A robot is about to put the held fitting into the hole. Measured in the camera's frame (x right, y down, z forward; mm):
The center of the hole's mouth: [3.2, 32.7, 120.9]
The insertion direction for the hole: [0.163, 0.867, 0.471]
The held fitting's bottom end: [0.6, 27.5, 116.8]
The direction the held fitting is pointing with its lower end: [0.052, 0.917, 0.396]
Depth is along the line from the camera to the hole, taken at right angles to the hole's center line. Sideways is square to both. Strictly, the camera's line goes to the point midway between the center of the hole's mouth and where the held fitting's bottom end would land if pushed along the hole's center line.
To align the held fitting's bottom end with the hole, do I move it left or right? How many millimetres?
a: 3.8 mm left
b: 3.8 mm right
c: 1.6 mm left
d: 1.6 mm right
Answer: d

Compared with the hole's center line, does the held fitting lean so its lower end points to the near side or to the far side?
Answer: Near side

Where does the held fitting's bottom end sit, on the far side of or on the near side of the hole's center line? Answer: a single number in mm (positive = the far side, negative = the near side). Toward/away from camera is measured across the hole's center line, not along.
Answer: -0.9

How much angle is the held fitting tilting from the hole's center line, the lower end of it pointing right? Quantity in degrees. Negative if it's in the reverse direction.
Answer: -7.0
